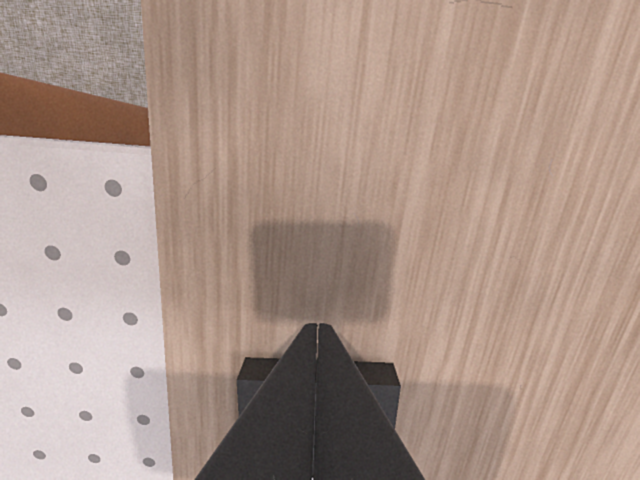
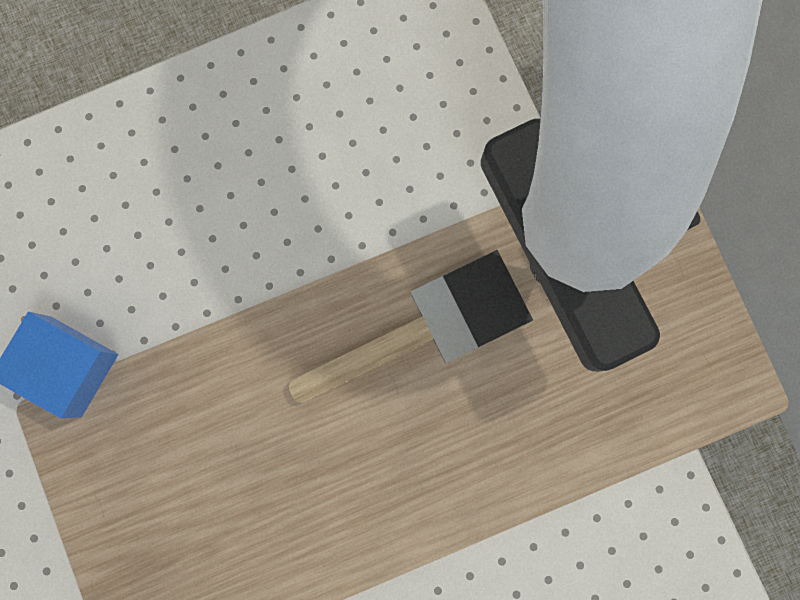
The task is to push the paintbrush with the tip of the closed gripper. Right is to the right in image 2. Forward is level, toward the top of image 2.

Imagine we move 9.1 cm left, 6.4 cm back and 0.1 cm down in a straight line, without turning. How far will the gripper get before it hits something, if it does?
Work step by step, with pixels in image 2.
Path of the gripper's tip: (535, 273) to (412, 360)
Height above the table: 0.6 cm to 0.5 cm
After 1.6 cm, a finger hits the paintbrush at (518, 292).
Answer: About 1.6 cm
